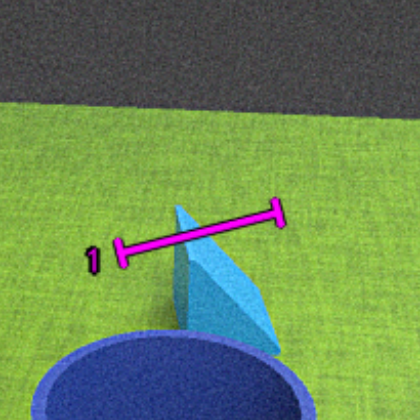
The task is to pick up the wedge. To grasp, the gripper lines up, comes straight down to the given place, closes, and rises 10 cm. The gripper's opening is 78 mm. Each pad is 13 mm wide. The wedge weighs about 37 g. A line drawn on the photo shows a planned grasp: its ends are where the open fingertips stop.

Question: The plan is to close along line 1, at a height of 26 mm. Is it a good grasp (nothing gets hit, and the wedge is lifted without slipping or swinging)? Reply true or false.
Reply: false
